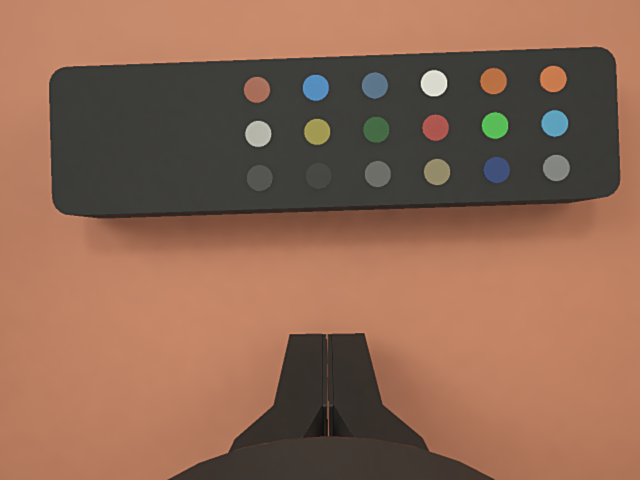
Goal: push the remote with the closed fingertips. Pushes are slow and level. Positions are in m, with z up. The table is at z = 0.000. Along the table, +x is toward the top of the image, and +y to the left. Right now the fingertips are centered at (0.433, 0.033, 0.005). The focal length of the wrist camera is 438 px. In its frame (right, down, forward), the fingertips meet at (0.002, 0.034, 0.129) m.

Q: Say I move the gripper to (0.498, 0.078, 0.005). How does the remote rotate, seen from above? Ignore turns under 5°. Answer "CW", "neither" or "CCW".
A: CW

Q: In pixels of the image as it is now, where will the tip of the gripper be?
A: (174, 135)

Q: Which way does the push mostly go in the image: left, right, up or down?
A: up

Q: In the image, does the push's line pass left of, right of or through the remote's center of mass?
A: Left of it
